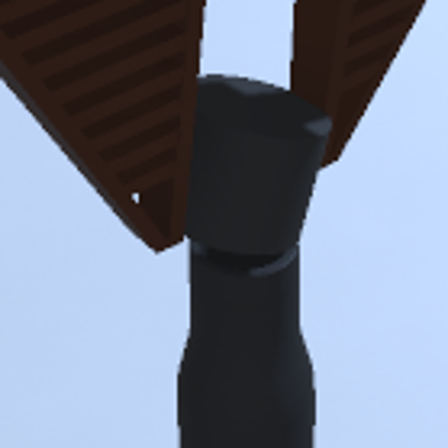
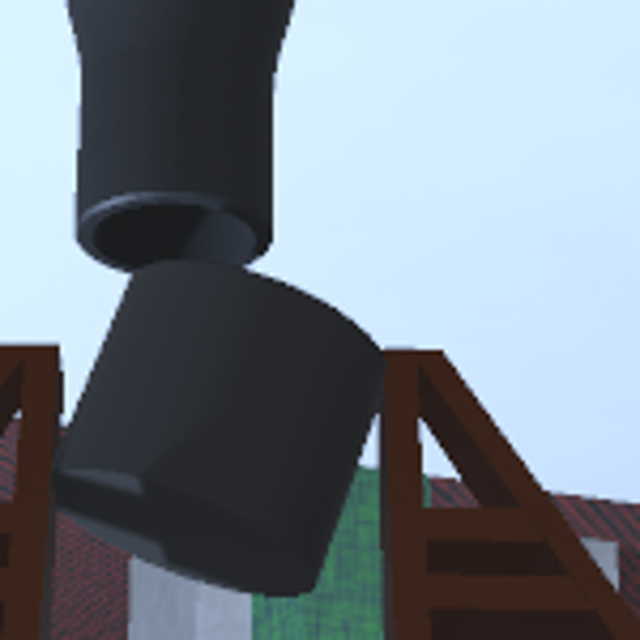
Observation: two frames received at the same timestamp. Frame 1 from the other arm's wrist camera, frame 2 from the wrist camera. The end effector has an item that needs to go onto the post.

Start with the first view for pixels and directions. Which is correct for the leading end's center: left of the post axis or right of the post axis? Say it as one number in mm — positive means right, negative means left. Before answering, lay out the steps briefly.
Leading end at (225, 220), post at (243, 242)
Gap along the axis ≈ 8.4 mm
Pushed straight on, it lands at (227, 274)
Its miss has a component of 17.0 px left
Scale that way ≈ 7.94 px/mm
Offset = 17.0 / 7.94 = 2.1 mm
Answer: -2.1
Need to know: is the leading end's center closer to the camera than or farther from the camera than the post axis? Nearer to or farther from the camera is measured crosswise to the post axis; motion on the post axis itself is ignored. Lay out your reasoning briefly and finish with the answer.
The first view: leading end at (225, 220), post at (243, 242)
The second view: leading end at (258, 330), post at (173, 240)
Let g be the gap along the axis, d the offset away from the first view's camera, and s the offset to the right in the first view
s ≈ -2.1 mm
In the first view it looks 2.7 mm out along the axis: 0.8 g + 0.6 d = 2.7
In the second view it looks 5.8 mm across the axis (right is positive): -0.62 d - 0.78 s = 5.8
Solving: g = 8.4 mm, d = -6.7 mm
Answer: Closer
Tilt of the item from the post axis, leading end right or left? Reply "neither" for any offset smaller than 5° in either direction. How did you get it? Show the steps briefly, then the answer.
Leading end at (225, 220)
10 mm back along its center line: (245, 146)
If it were straight, that would be at (224, 152)
The difference has a component of 21.2 px right
At about 8.33 px/mm, that's 21.2 / 8.33 = 2.5 mm
Its rear end leans asin(2.5 / 10) = 14° that way, so its leading end points left
Answer: Left
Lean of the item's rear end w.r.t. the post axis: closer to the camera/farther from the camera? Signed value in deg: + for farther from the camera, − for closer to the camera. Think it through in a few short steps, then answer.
If it were straight, the item would be seen about 54° from end-on
It's seen about 67° from end-on
Its rear end leans 67 - 54 = 13° farther from the camera, so its leading end points closer to the camera
Answer: 13
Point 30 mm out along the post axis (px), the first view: (240, 40)
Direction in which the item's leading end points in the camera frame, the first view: [-0.25, 0.91, 0.32]
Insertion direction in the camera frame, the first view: [0.00, 0.85, 0.53]
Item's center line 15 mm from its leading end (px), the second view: (181, 531)
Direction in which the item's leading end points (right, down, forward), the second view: [0.34, -0.86, 0.37]
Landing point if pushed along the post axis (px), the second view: (258, 217)
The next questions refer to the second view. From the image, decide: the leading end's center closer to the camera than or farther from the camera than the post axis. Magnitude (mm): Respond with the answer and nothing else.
Closer, 3.8 mm
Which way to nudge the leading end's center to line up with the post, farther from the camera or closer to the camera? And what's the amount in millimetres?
Farther, 3.8 mm
